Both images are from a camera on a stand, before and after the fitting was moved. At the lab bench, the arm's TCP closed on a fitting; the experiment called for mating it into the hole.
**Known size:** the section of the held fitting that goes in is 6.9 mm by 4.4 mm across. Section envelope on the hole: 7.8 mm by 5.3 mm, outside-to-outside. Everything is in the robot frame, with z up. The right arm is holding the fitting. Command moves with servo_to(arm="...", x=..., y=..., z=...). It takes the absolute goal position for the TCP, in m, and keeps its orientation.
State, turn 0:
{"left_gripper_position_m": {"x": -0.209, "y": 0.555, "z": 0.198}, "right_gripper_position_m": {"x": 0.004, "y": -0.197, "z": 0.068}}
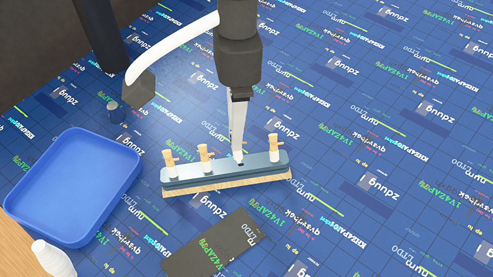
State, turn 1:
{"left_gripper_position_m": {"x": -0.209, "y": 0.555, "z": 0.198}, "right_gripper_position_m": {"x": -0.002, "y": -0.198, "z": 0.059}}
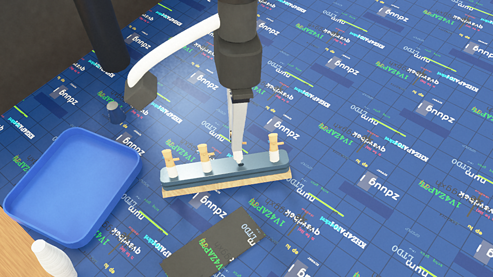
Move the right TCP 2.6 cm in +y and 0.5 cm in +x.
servo_to(arm="right", x=0.003, y=-0.172, z=0.059)

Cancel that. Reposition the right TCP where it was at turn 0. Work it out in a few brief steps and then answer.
Now at {"x": -0.002, "y": -0.198, "z": 0.059}
Move by {"x": 0.006, "y": 0.001, "z": 0.009}
x: -0.002 + 0.006 = 0.004
y: -0.198 + 0.001 = -0.197
z: 0.059 + 0.009 = 0.068
Final answer: servo_to(arm="right", x=0.004, y=-0.197, z=0.068)
